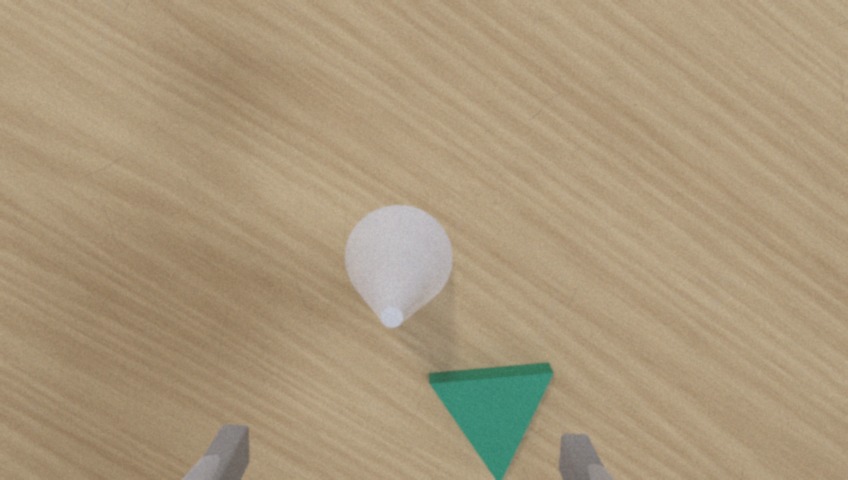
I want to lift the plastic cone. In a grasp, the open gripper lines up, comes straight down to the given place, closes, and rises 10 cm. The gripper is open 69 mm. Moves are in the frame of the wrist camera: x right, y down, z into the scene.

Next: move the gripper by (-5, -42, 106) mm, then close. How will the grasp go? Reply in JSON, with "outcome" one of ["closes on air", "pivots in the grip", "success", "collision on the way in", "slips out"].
{"outcome": "closes on air"}

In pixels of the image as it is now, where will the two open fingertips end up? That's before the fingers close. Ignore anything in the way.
(312, 248) and (489, 254)

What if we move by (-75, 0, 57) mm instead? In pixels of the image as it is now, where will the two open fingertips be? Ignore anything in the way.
(58, 385) and (281, 391)

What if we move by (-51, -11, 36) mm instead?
(102, 363) and (350, 370)

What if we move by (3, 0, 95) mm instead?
(327, 361) and (512, 367)

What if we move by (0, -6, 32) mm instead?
(281, 383) and (534, 390)

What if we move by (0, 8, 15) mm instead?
(265, 458) and (545, 465)

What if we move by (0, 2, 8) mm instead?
(259, 440) and (551, 448)

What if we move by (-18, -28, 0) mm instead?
(167, 319) and (477, 328)
